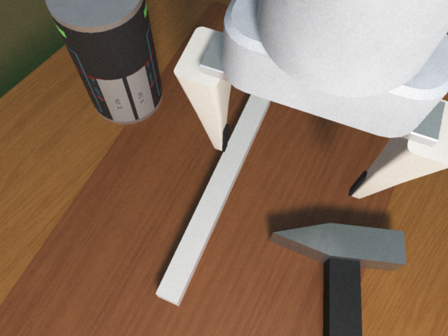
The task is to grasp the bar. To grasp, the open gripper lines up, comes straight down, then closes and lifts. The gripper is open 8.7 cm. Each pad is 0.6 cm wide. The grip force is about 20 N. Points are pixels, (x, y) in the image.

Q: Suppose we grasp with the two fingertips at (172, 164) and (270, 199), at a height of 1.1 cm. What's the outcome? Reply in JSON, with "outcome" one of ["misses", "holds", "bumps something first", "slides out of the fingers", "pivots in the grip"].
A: {"outcome": "holds"}
